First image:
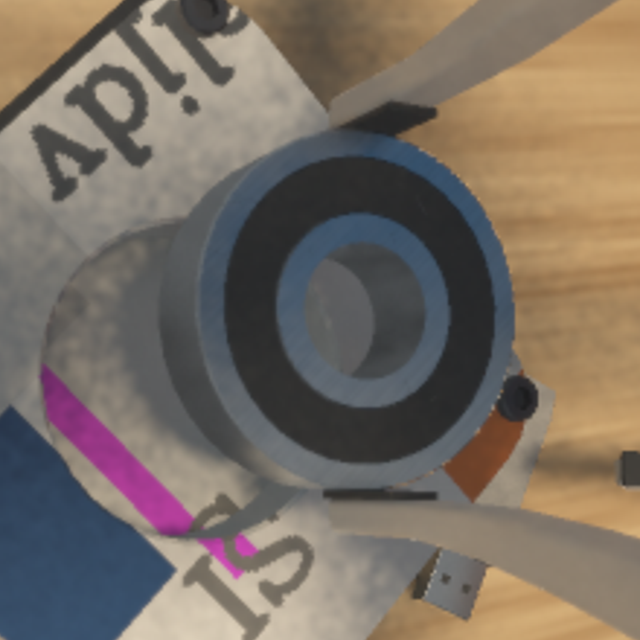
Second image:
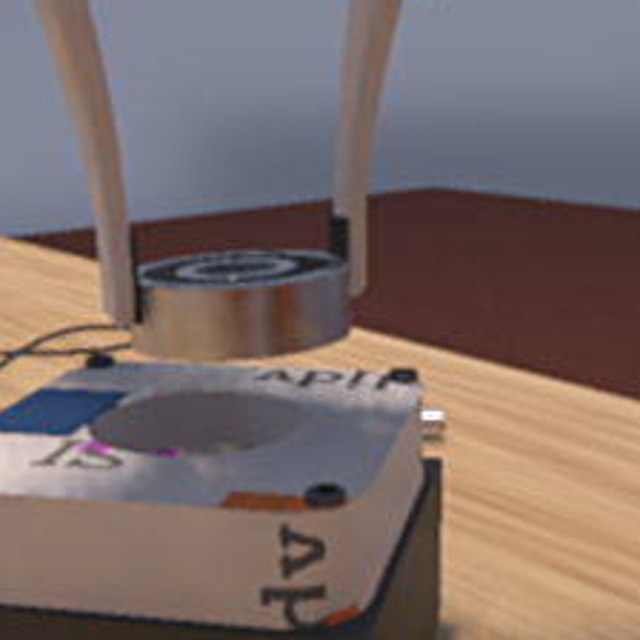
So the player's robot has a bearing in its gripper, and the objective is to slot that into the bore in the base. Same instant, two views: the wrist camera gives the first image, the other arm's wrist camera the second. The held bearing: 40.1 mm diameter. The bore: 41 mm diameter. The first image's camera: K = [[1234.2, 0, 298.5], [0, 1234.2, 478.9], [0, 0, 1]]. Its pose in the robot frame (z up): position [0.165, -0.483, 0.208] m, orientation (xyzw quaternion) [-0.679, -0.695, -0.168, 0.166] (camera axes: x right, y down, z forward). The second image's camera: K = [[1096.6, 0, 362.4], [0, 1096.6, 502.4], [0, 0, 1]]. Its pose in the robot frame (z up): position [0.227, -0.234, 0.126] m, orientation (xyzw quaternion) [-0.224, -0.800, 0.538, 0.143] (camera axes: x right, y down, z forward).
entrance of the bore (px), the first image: [200, 381]
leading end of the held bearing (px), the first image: [318, 321]
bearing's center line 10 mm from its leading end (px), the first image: [356, 313]
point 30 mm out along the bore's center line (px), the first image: [308, 364]
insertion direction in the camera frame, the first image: [-0.46, -0.01, 0.89]
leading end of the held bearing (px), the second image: [242, 335]
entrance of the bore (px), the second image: [198, 418]
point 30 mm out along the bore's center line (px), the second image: [186, 260]
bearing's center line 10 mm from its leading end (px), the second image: [237, 280]
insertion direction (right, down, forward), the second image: [0.01, 0.92, 0.38]
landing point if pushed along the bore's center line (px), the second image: [247, 423]
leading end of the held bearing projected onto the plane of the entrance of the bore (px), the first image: [257, 334]

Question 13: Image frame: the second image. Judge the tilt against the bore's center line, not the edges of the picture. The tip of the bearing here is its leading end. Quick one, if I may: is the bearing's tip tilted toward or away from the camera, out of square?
Toward

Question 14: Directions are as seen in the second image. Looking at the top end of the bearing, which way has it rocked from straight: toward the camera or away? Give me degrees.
Away from the camera, 2°

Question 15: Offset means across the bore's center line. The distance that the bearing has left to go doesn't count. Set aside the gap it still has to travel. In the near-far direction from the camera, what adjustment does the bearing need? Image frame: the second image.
Move it farther from the camera.

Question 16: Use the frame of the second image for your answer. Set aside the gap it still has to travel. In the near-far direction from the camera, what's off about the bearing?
It's too near the camera.

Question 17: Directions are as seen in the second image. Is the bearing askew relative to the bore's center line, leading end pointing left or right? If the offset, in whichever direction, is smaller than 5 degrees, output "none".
none

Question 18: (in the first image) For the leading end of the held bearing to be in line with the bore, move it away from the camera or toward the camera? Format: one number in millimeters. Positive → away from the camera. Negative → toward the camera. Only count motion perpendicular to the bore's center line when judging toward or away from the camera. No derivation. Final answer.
-9

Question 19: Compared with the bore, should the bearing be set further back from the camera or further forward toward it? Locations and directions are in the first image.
Further forward

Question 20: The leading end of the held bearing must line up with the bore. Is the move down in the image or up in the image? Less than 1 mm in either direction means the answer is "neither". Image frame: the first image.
down

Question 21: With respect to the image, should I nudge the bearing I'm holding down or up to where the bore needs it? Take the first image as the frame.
down
